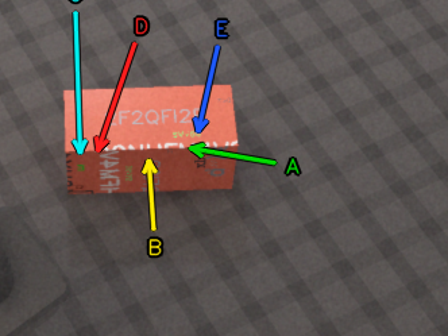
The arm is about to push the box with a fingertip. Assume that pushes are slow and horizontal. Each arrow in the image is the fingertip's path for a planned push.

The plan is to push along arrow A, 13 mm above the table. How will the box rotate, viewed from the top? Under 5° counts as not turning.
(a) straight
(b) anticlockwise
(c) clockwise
a

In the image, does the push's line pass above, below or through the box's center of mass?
Through it

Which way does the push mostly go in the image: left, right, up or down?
left

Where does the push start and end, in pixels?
From (274, 162) to (191, 148)
